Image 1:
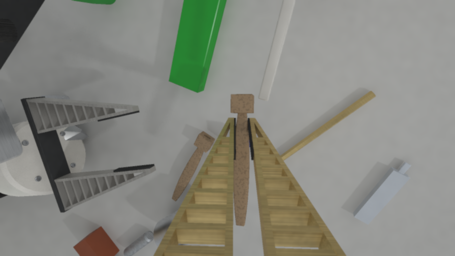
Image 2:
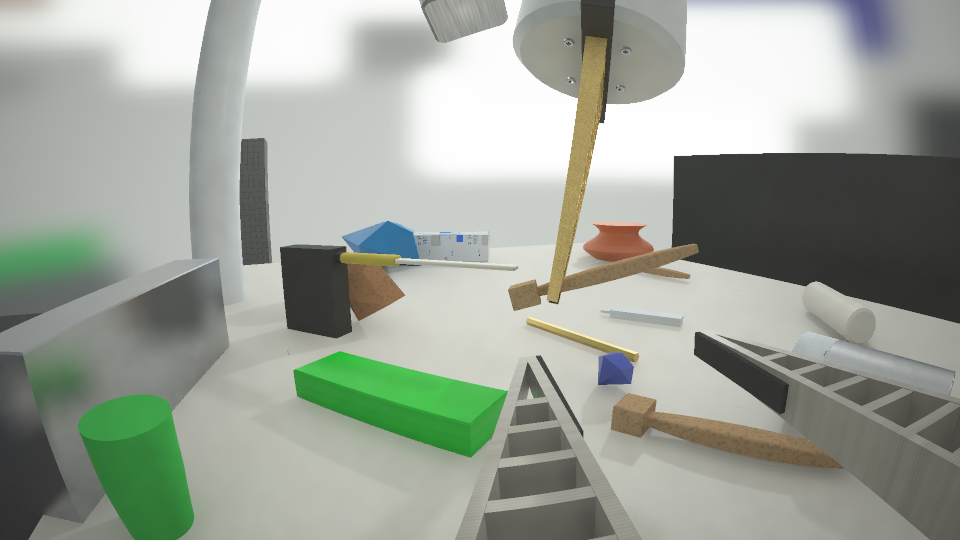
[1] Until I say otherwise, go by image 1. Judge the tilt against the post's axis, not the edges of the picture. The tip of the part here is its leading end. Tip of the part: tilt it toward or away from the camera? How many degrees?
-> Toward, 19°
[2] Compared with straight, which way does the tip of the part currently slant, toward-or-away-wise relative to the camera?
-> Away from the camera
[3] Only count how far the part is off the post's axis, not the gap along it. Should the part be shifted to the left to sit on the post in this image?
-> No
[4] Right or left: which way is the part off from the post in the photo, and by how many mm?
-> Left, 12.4 mm
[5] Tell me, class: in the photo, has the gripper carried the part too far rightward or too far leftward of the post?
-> It has carried it too far leftward.
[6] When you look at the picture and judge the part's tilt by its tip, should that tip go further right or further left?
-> The tip should go further right.
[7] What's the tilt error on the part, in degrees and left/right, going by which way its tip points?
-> 13° left
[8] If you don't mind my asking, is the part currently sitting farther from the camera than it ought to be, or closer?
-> farther
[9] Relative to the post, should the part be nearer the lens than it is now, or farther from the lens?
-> Nearer
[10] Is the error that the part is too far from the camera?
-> Yes
